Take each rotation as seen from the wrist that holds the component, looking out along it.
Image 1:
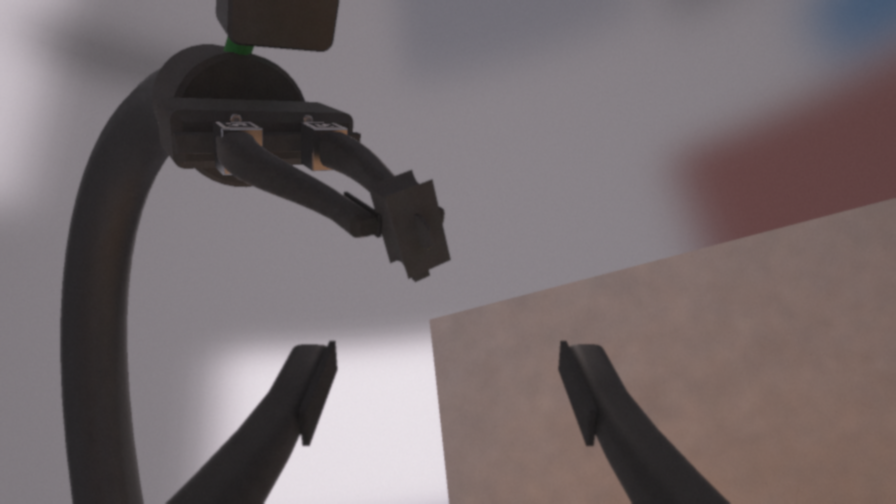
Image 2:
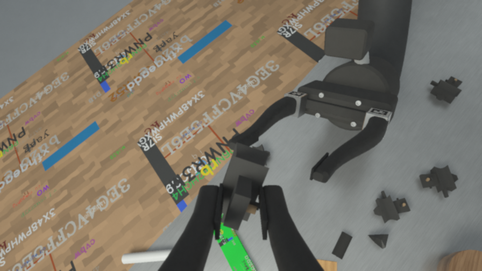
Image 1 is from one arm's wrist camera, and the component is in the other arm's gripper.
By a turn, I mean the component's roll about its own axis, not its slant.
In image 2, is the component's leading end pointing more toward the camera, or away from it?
Away
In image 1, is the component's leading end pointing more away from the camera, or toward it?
Toward
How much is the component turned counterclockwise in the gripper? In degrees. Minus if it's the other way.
-18.0
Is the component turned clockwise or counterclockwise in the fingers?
Clockwise
